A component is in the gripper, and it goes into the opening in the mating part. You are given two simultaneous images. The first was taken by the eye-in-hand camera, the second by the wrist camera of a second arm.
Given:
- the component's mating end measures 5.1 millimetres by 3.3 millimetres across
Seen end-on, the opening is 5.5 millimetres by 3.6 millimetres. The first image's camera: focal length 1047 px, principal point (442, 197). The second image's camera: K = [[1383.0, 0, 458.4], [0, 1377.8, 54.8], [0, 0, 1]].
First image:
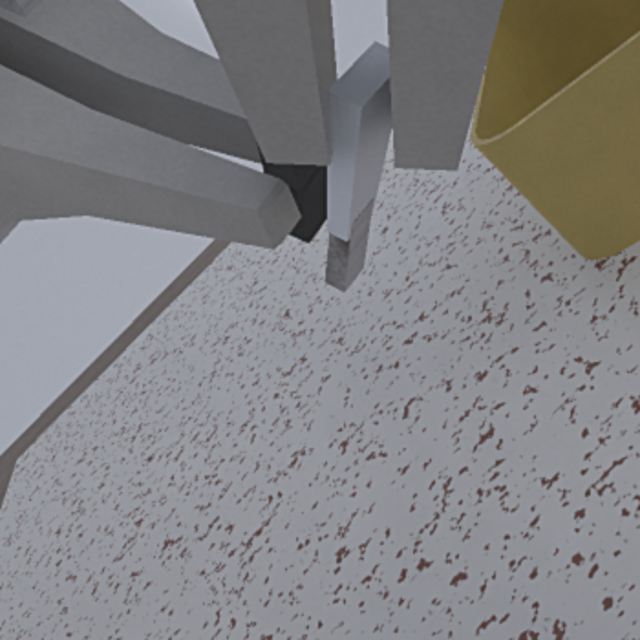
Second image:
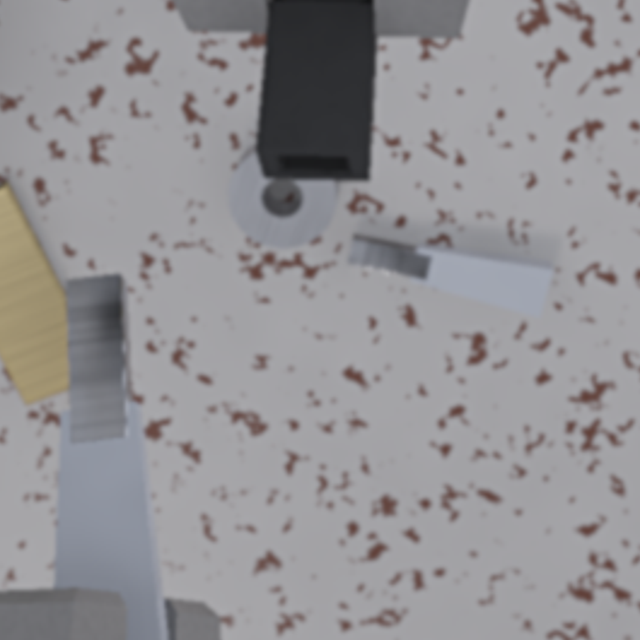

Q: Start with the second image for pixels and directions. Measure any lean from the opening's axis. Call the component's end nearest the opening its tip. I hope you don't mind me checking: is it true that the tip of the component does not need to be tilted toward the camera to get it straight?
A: Yes
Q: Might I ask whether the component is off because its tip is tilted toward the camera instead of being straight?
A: Yes
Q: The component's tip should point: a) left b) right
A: b
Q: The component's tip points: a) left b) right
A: a
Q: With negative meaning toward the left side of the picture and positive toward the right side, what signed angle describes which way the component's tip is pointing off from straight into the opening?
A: -10°
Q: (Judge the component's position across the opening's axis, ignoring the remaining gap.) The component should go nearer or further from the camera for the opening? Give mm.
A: Nearer, 27.3 mm.
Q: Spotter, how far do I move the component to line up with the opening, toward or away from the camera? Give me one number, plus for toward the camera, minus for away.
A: +27.3 mm
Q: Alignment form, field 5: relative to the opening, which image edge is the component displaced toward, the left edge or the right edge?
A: Left edge
